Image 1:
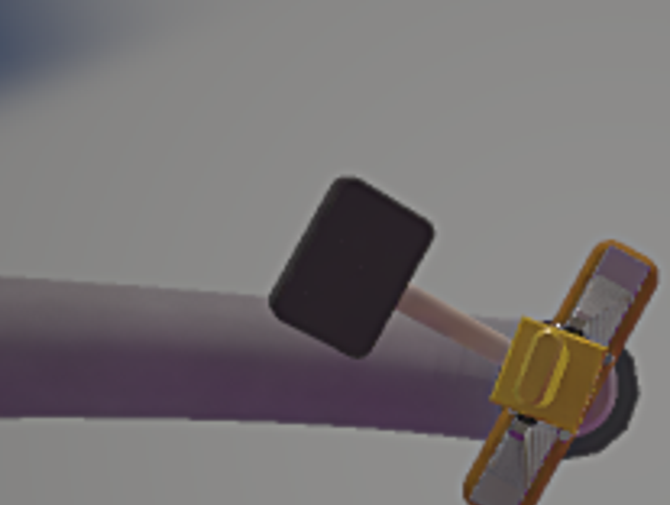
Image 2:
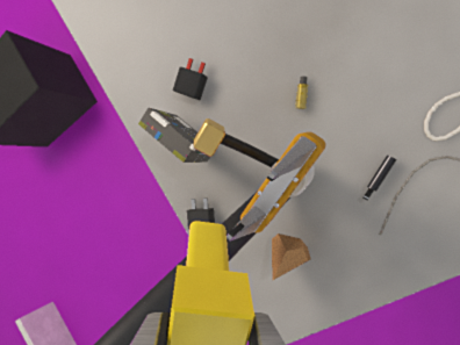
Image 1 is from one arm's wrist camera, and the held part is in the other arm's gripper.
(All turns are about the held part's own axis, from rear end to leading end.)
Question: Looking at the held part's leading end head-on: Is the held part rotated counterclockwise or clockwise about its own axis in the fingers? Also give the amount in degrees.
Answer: Counterclockwise, 8°

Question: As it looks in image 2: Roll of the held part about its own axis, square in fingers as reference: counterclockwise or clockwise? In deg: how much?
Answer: Clockwise, 8°

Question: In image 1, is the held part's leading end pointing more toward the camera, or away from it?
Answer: Toward
